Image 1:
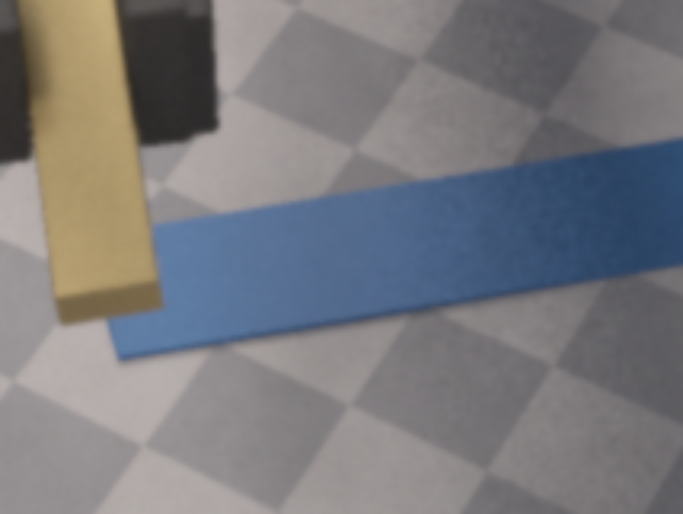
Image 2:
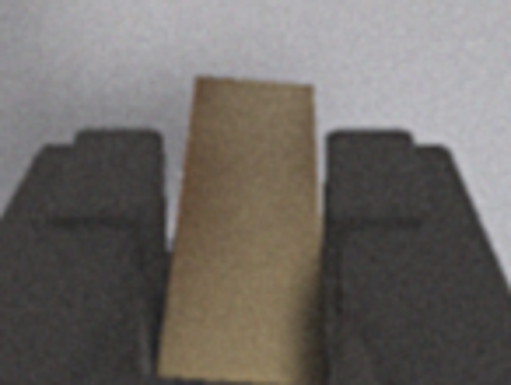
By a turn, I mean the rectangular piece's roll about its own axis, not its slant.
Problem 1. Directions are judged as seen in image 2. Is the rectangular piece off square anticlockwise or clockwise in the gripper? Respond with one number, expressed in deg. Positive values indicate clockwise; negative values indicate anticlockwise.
5

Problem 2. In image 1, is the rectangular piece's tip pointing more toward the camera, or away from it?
toward
